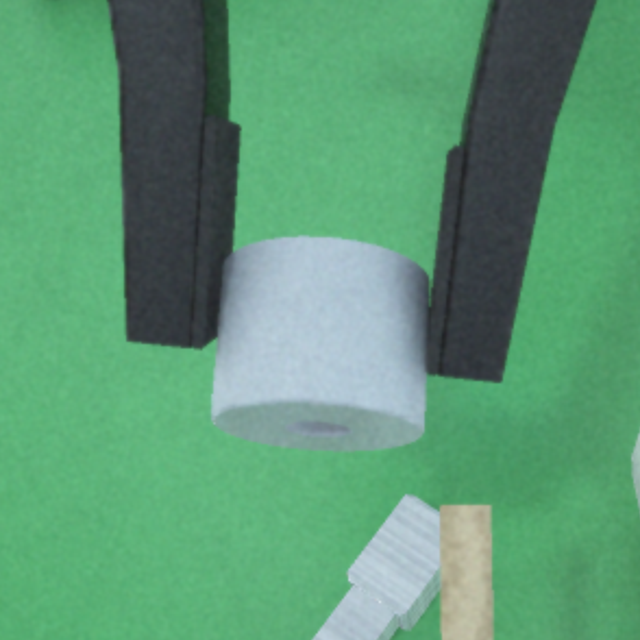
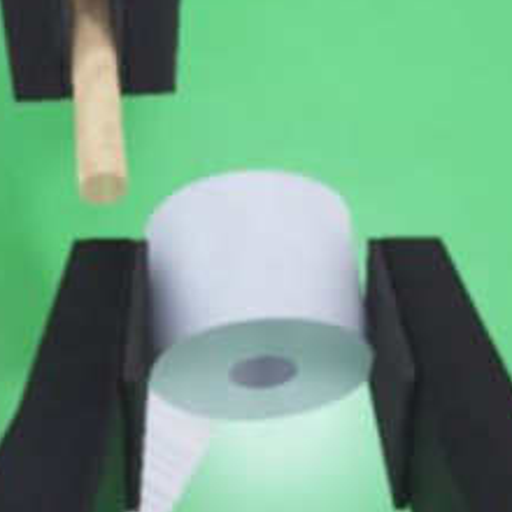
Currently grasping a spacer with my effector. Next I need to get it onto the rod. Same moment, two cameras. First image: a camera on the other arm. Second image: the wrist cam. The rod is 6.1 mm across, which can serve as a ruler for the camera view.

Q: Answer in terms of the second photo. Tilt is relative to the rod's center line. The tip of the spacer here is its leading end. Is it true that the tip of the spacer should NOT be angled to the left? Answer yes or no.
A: no
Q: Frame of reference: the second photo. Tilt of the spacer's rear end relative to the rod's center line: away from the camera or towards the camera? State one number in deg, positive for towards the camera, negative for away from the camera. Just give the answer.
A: -7
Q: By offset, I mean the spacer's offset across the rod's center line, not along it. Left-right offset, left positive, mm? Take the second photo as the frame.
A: -17 mm
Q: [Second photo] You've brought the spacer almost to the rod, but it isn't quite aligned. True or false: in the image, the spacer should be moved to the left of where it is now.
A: True
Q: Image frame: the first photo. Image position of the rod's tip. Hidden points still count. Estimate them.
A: x=465, y=505
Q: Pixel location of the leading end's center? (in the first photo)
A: x=318, y=429
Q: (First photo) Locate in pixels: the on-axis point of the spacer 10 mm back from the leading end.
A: x=323, y=347
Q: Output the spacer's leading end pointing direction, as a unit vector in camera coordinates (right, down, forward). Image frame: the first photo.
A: [-0.04, 0.98, -0.19]
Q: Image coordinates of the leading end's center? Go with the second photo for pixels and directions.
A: x=247, y=229
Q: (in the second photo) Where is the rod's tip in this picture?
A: x=103, y=188
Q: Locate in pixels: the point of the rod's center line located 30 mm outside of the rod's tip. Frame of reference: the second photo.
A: x=118, y=400
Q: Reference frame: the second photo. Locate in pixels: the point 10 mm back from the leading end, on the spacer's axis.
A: x=255, y=303
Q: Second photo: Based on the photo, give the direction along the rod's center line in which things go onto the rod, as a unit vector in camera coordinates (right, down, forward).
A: [-0.12, -0.64, 0.76]
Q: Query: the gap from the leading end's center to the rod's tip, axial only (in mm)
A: 9
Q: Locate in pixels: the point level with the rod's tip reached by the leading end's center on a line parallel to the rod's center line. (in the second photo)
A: x=236, y=173
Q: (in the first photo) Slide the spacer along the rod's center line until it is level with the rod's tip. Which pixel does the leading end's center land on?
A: x=319, y=507
